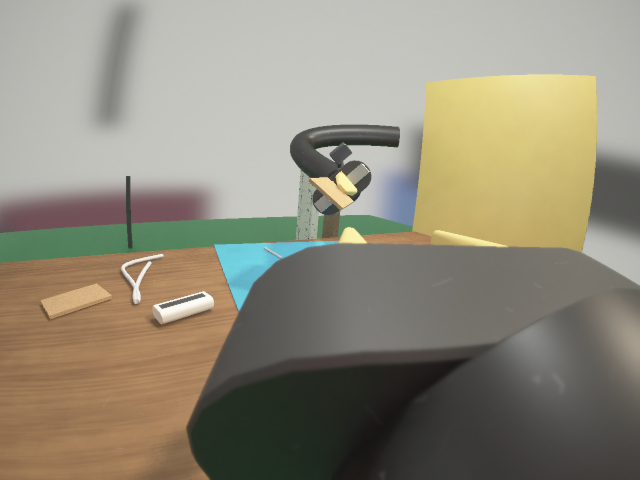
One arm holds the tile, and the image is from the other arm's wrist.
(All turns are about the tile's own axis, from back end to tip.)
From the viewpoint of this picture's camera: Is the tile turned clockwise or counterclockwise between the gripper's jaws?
counterclockwise
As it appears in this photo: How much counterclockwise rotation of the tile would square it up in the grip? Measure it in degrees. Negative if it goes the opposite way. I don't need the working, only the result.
-8
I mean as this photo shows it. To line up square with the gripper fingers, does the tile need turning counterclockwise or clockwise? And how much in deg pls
clockwise, 8°
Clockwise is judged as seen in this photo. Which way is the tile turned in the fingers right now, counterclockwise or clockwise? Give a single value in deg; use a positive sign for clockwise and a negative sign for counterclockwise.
-8
